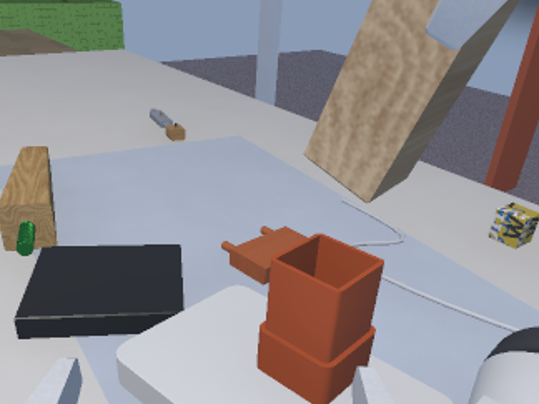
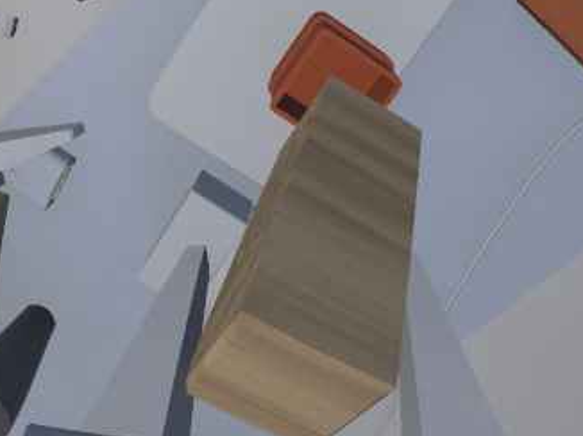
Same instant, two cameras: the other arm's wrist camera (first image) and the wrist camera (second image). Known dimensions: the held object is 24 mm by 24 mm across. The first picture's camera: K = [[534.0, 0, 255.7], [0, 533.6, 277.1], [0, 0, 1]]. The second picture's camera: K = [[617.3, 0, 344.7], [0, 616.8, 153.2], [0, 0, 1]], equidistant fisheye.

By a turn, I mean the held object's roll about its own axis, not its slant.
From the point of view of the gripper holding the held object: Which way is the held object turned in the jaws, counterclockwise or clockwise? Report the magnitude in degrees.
28 degrees clockwise
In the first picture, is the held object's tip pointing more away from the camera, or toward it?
away
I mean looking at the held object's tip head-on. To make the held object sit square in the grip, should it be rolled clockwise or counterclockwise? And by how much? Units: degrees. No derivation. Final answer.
28 degrees clockwise
